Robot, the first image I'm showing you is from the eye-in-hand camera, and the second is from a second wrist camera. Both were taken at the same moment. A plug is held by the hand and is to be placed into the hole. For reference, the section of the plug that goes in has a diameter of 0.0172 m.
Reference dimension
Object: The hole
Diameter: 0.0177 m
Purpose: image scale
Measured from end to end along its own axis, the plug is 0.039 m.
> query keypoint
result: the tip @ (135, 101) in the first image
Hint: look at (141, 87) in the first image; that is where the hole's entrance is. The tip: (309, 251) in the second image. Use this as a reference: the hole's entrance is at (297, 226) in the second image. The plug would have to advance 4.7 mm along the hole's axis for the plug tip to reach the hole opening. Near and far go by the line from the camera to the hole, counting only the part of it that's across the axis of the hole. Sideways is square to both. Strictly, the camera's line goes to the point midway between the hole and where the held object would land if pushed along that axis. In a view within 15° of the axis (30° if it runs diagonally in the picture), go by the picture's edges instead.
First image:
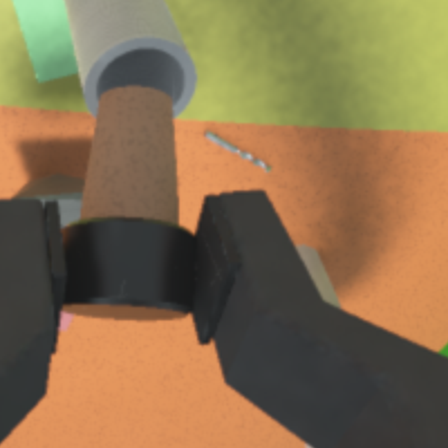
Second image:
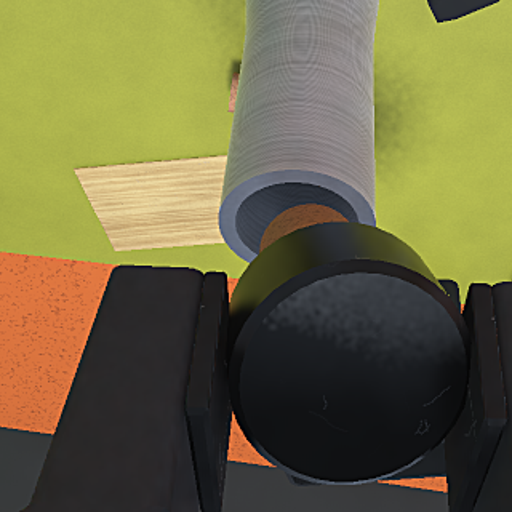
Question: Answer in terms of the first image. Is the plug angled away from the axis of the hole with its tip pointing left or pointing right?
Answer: right
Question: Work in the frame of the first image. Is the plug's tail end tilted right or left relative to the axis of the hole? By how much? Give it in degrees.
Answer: left, 18.1 deg
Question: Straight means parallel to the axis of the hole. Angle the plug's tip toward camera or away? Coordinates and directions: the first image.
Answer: away
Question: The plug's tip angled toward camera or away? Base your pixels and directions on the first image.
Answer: toward
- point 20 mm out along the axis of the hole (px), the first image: (162, 153)
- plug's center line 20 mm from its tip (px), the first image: (130, 205)
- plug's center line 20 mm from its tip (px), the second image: (328, 305)
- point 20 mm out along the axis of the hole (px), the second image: (289, 343)
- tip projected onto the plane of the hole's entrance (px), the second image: (310, 226)
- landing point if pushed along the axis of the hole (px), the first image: (131, 87)
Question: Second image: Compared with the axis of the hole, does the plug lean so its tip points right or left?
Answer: left
